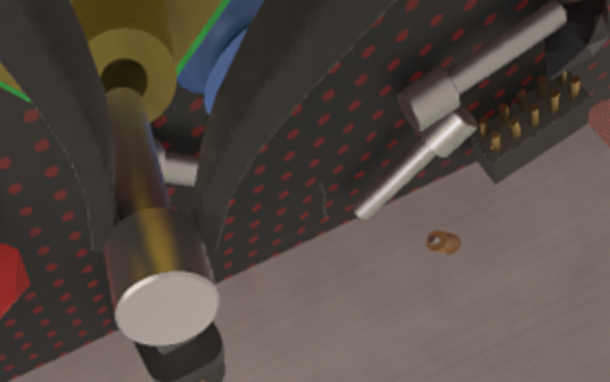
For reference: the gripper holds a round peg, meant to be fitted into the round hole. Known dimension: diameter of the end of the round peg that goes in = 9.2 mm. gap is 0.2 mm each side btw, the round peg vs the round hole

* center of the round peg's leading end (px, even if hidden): x=120, y=108
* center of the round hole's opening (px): x=123, y=82
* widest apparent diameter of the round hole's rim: 49 px
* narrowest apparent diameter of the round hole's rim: 46 px
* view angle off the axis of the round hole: 30°
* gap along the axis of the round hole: 5.9 mm
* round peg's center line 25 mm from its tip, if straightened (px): x=126, y=189
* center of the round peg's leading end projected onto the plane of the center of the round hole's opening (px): x=119, y=91
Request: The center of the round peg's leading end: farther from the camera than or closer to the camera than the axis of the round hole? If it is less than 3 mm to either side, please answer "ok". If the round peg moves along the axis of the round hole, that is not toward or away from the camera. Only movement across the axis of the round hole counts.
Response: ok
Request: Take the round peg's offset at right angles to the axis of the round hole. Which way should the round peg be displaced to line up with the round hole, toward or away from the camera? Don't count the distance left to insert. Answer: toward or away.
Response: toward
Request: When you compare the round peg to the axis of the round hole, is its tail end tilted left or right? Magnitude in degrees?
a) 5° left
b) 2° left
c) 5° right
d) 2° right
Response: c
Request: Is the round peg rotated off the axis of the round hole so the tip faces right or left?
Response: left
